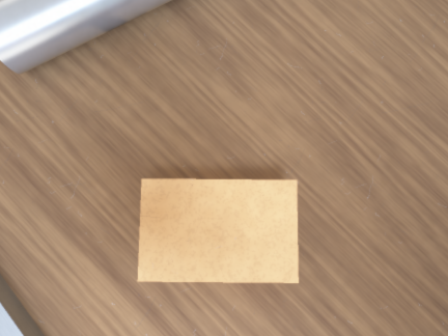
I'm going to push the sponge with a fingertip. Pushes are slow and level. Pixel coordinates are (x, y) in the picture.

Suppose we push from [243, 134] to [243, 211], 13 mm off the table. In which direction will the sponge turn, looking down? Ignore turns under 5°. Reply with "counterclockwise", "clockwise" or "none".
clockwise
